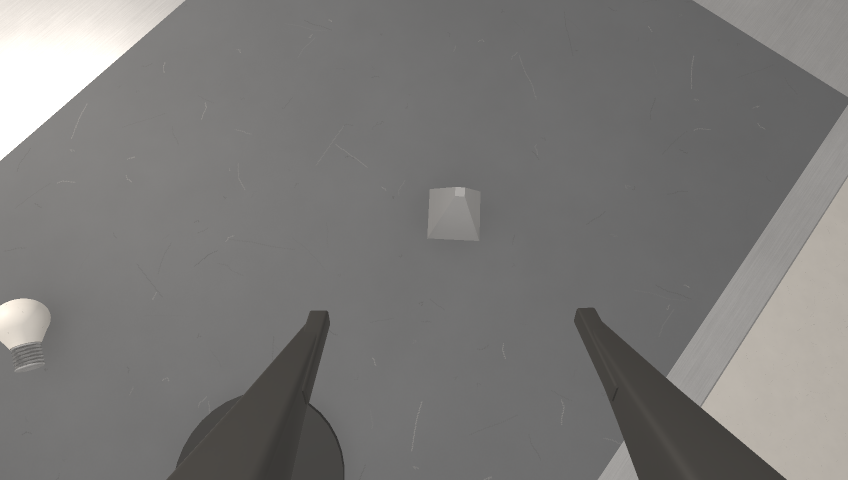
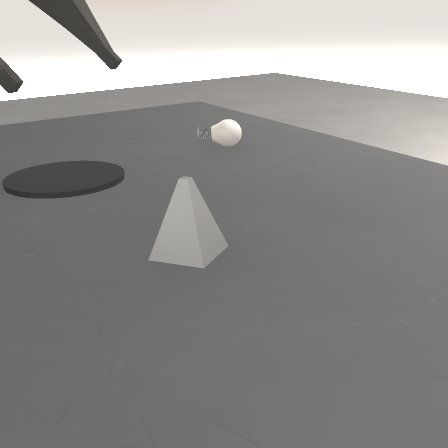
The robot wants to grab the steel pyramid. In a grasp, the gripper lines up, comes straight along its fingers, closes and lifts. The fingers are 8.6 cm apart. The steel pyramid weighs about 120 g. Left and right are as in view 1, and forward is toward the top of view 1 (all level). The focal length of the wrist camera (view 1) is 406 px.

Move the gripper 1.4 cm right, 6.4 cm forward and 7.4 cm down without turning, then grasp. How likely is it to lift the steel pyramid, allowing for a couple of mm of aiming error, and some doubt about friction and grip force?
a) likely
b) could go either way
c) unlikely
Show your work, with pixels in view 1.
Open fingertips: (390, 207) and (542, 205)
Their height above the table: 1.4 cm
Way in: clear.
The fingers overlap it by 1.4 cm from their tips.
Width at the pads: 2.2 cm
Once gripped, the pads press on it about 20° from head-on.
Weight: about 120 g
Center of mass: (455, 208)
The pads can hold that.
Answer: a

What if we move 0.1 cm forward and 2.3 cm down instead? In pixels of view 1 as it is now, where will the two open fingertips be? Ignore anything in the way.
(342, 318) and (554, 315)

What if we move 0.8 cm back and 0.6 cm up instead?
(324, 341) and (583, 338)
